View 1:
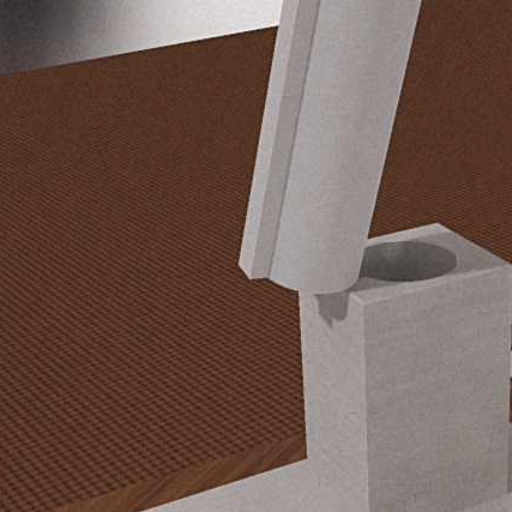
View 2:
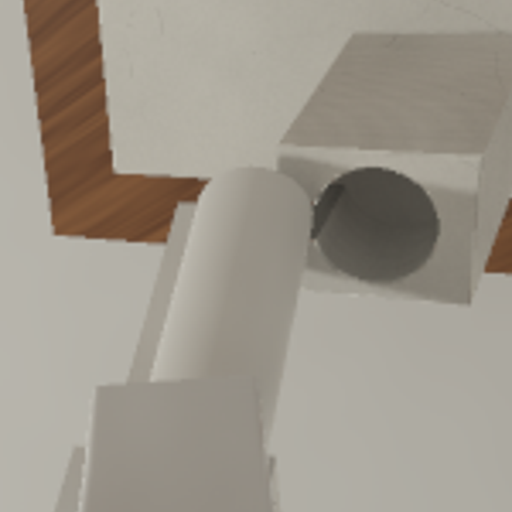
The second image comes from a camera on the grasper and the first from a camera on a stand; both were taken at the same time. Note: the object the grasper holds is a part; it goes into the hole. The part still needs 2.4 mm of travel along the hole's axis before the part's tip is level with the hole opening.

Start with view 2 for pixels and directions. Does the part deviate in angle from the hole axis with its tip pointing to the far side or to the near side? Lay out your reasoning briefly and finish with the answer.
If it were straight, the part would be seen about 31° from end-on
It's seen about 39° from end-on
Its tail end leans 39 - 31 = 8° to the far side, so its tip points to the near side
Answer: near side

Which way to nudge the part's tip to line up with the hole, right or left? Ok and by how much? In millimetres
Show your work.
Tip at [254, 214], hole at [374, 227]
Gap along the axis ≈ 2.4 mm
Pushed straight in, it lands at [259, 207]
Its miss has a component of 109.5 px left
Scale that way ≈ 6.42 px/mm
Offset = 109.5 / 6.42 = 17.1 mm
Answer: right, 17.1 mm

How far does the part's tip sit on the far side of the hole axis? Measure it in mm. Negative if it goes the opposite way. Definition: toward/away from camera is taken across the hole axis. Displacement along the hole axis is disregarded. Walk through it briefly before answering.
View 2: tip at [254, 214], hole at [374, 227]
View 1: tip at [307, 265], hole at [403, 259]
Let g be the gap along the axis, d the offset away from view 2's camera, and s the offset to the right in view 2
s ≈ -17.0 mm
In view 2 it looks 5.7 mm out along the axis: 0.49 g + 0.87 d + 0.07 s = 5.7
In view 1 it looks -0.8 mm out along the axis: 0.92 g - 0.39 d + 0.03 s = -0.8
Solving: g = 2.5 mm, d = 6.5 mm
Answer: 6.5

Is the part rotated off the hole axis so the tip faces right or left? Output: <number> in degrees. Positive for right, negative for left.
-12
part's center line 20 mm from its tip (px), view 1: [328, 161]
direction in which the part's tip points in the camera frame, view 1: [-0.20, 0.84, 0.50]
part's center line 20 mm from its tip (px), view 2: [234, 300]
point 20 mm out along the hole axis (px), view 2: [341, 291]
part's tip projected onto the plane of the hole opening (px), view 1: [307, 277]

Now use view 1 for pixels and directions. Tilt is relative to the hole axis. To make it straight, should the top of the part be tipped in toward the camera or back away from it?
It should be tipped 7 degrees back away from the camera.

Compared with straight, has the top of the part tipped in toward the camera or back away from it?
It has tipped 7 degrees in toward the camera.
